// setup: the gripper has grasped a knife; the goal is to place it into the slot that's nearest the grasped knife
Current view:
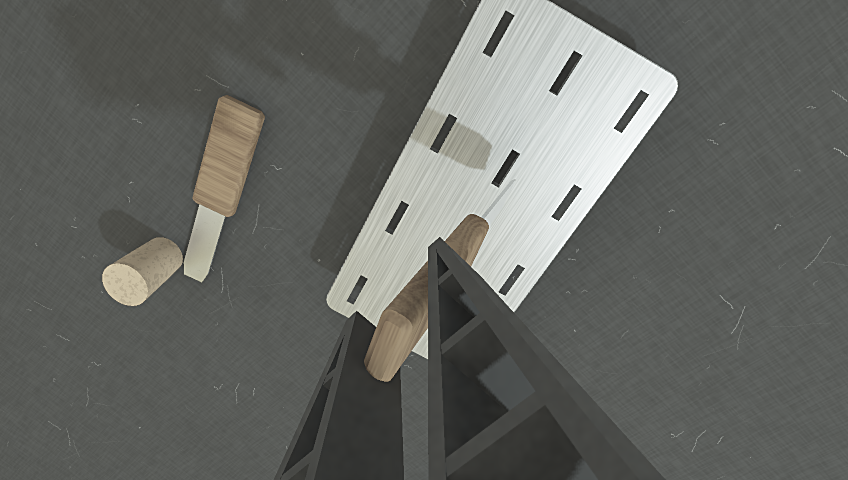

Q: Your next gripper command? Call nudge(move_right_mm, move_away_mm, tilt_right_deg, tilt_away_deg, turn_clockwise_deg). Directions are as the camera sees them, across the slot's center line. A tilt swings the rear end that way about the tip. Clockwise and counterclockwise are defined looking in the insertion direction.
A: nudge(-2.1, -3.5, 16, -2, 7)

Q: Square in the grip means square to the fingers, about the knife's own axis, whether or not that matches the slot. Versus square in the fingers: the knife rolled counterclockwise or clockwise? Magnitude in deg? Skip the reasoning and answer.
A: counterclockwise, 23°

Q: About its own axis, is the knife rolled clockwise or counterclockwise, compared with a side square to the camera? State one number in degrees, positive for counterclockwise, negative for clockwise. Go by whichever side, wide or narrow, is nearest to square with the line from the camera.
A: 12

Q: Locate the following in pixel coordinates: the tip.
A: x=510, y=190

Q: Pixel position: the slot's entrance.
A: x=505, y=168

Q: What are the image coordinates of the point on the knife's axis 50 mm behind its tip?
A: x=469, y=242

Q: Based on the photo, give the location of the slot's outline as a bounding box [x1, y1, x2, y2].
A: [490, 149, 520, 187]

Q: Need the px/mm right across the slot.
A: 2.3

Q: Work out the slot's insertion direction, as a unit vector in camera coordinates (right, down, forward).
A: [0.14, -0.41, 0.90]

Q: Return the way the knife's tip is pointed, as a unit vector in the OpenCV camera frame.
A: [0.40, -0.43, 0.81]

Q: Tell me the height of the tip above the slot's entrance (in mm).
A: 18.8 mm

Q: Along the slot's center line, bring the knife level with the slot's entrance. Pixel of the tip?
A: x=510, y=176
